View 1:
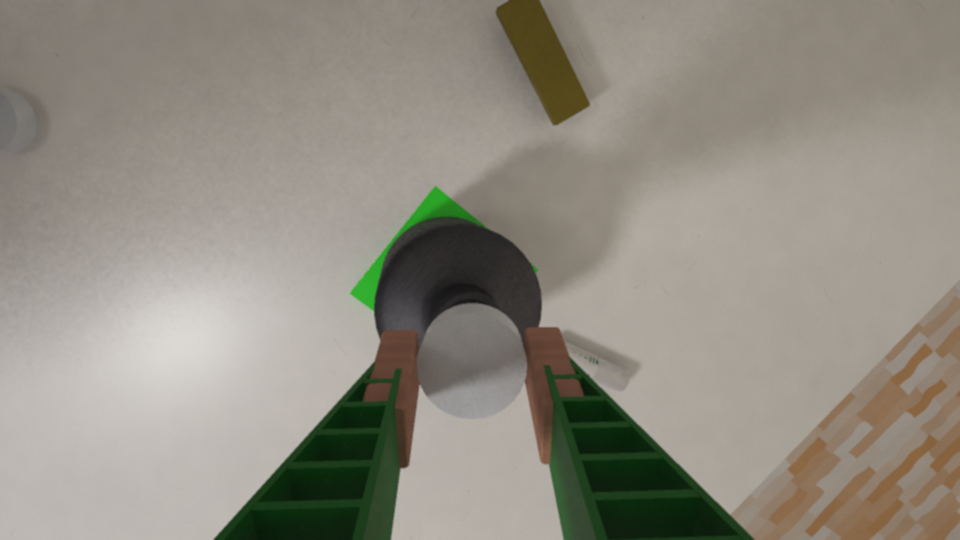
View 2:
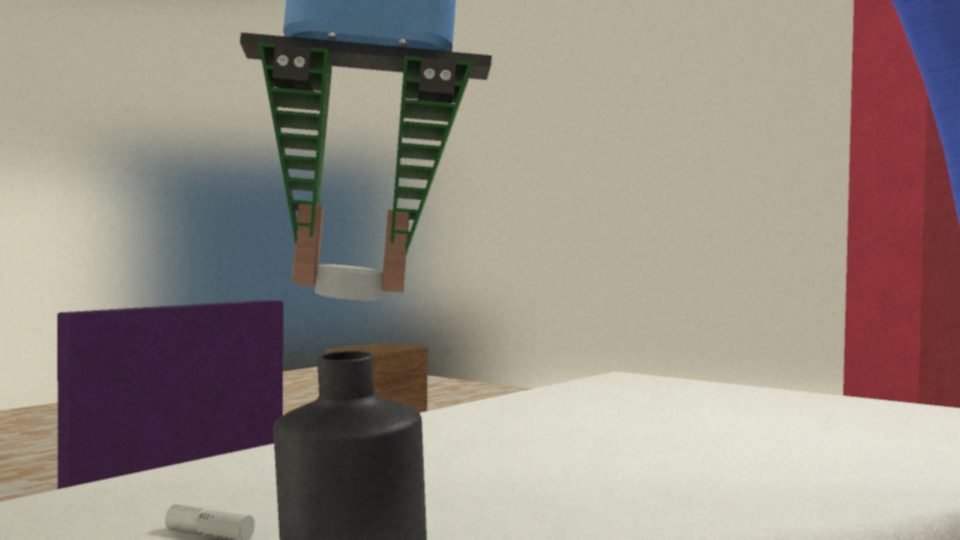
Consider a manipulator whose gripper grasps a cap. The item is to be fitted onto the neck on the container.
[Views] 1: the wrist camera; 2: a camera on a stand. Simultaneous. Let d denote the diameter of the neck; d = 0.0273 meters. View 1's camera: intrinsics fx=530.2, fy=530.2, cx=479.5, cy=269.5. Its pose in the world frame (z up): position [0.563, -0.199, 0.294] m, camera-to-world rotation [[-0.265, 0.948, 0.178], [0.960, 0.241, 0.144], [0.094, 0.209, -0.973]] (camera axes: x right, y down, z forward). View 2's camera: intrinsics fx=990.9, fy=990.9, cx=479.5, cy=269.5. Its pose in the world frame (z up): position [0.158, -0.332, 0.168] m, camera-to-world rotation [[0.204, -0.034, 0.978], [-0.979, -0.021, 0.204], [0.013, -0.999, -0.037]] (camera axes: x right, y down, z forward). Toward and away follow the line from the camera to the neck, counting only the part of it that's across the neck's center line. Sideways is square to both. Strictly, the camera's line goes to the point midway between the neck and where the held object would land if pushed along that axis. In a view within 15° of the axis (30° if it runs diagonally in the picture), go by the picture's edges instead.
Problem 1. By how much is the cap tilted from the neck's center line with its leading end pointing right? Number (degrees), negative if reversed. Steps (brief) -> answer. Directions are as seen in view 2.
Leading end at x=347, y=295
10 mm back along its center line: x=350, y=275
If it were straight, that would be at x=346, y=275
The difference has a component of 3.1 px right
At about 2.07 px/mm, that's 3.1 / 2.07 = 1.5 mm
Its back end leans asin(1.5 / 10) = 9° that way, so its leading end points left
Answer: -9
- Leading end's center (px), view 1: x=472, y=352
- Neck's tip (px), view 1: x=469, y=328
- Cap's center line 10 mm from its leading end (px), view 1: x=471, y=363
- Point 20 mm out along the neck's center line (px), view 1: x=477, y=343
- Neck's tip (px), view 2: x=344, y=355
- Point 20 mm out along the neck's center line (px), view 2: x=343, y=315
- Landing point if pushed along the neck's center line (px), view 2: x=350, y=355
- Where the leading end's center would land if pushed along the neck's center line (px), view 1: x=462, y=328
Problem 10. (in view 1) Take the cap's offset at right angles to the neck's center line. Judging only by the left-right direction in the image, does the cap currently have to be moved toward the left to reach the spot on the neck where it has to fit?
No
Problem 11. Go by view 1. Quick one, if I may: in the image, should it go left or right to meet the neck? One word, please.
right
